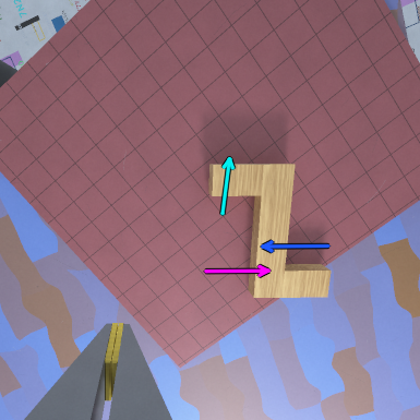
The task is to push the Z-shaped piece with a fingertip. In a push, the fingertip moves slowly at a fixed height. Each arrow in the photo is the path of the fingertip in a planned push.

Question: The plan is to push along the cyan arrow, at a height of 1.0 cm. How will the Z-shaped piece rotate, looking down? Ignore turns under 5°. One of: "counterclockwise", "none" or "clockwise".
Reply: clockwise
